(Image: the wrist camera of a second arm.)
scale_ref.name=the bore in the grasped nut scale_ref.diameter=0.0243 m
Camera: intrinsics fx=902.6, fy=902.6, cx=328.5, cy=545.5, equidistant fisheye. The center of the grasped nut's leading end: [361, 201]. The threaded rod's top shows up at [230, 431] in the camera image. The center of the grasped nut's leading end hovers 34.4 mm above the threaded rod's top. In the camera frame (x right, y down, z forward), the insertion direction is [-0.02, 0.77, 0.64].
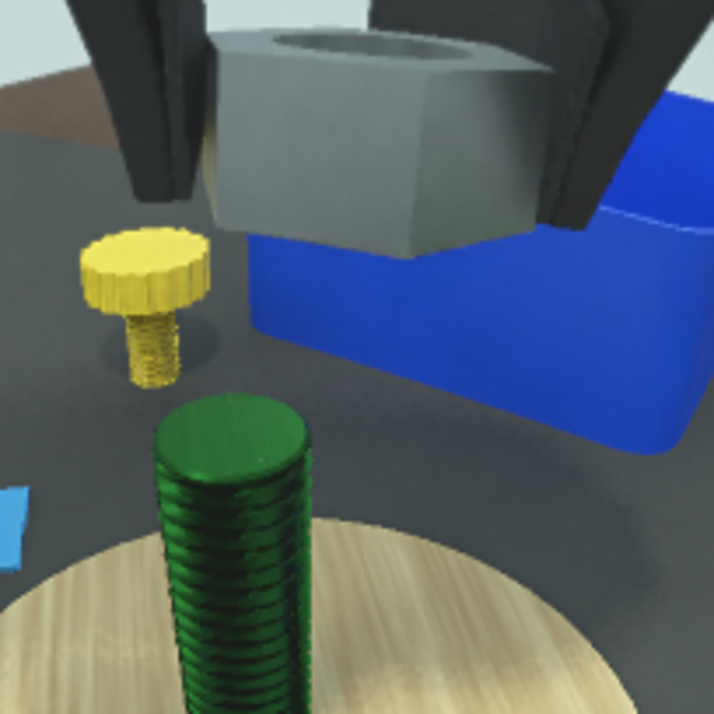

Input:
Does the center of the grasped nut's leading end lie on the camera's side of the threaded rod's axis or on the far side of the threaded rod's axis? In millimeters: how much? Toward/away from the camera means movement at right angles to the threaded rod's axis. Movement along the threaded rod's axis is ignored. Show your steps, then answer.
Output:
Lower end at [361, 201], threaded rod at [230, 431]
Gap along the axis ≈ 34.4 mm
Pushed straight on, it lands at [353, 427]
Its miss has a component of 3.4 px away from the camera
Scale that way ≈ 3.71 px/mm
Offset = 3.4 / 3.71 = 0.9 mm
Answer: Far side, 0.9 mm

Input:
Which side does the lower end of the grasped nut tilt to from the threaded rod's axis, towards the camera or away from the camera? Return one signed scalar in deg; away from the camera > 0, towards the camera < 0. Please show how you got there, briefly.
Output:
If it were straight, the grasped nut would be seen about 72° from end-on
It's seen about 74° from end-on
Its back end leans 74 - 72 = 2° away from the camera, so its lower end points towards the camera
Answer: -2
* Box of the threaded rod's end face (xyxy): [156, 393, 305, 475]
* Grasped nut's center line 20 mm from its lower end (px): [373, 47]
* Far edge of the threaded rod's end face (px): [234, 393]
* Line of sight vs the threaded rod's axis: 57°
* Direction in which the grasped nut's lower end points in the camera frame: [-0.06, 0.79, 0.61]
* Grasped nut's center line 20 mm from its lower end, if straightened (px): [366, 47]
